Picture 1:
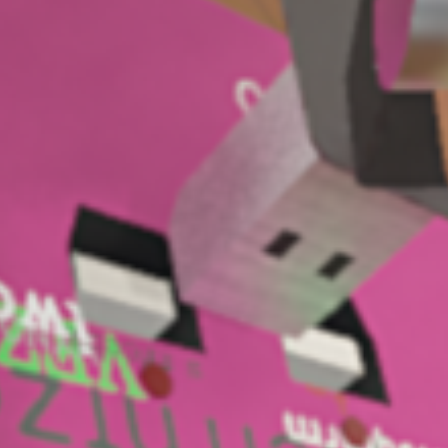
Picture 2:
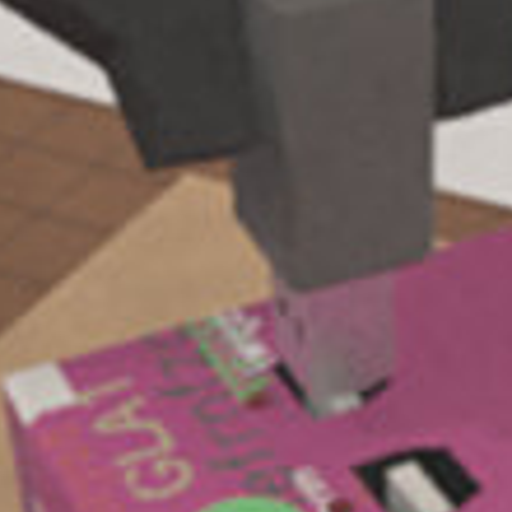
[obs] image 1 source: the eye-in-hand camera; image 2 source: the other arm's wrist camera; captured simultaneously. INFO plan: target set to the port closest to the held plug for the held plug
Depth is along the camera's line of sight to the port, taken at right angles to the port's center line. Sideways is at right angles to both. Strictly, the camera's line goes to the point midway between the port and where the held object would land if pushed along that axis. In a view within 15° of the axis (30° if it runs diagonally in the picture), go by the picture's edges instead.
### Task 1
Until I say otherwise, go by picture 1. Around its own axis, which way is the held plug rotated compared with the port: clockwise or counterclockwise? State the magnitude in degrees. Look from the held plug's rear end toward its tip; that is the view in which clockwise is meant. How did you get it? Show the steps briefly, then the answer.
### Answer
Across its tip, its midline runs from (167, 242) to (283, 287)
Matched to the port, that would run from (168, 245) to (282, 284)
So it's rolled about 3° clockwise
Answer: 3 deg clockwise
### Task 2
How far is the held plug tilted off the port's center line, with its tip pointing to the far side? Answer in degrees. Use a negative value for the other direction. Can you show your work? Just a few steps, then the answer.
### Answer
If it were straight, the held plug would be seen about 56° from end-on
It's seen about 56° from end-on
Its rear end leans 56 - 56 = 0°
Answer: 0
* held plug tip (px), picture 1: (227, 265)
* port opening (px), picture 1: (133, 277)
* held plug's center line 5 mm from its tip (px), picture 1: (288, 204)
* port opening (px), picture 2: (332, 378)
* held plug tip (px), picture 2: (337, 365)
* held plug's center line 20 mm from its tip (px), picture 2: (329, 145)
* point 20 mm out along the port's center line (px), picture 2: (325, 166)
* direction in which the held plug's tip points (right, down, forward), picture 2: [0.02, 0.88, 0.48]
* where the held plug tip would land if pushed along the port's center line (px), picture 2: (338, 404)
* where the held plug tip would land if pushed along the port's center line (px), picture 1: (184, 309)
